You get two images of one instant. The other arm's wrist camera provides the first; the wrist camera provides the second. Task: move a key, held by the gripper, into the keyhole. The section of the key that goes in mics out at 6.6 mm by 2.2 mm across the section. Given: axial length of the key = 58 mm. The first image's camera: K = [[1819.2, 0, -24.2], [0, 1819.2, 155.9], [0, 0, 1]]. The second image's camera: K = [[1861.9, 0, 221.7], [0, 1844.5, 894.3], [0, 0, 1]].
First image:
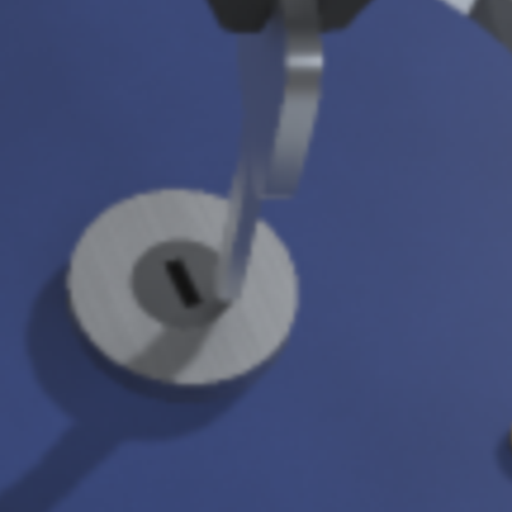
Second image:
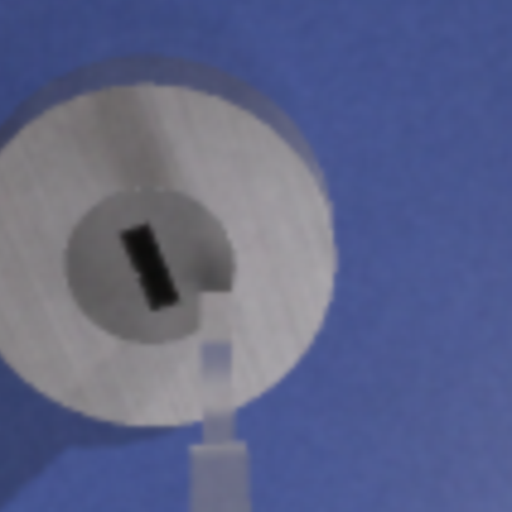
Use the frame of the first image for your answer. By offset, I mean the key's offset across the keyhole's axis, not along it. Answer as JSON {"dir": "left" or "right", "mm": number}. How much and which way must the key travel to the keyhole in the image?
{"dir": "left", "mm": 5}
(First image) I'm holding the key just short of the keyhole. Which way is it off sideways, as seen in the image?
Right.
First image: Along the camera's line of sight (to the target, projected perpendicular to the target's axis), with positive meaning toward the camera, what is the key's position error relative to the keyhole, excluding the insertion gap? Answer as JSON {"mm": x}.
{"mm": 1}
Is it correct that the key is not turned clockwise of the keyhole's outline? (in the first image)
No
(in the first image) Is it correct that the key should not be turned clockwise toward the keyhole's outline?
Yes
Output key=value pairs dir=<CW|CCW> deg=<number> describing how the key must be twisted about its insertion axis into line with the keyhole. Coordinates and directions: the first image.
dir=CCW deg=17.9
